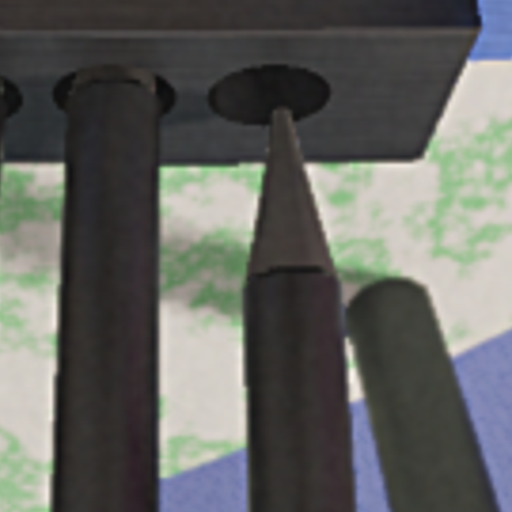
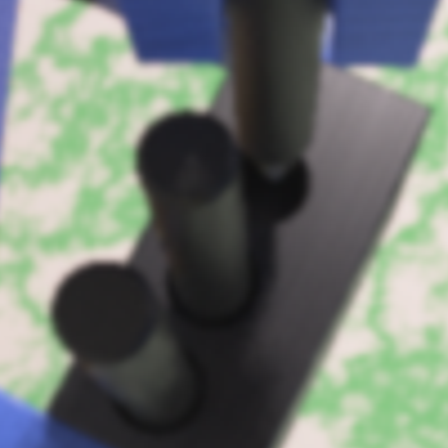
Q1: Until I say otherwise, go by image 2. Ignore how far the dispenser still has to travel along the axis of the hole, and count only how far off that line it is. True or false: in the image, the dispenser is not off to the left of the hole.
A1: True

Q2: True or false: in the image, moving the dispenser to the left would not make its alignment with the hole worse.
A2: True

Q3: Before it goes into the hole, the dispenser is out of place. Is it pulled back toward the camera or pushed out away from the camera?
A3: Pushed out
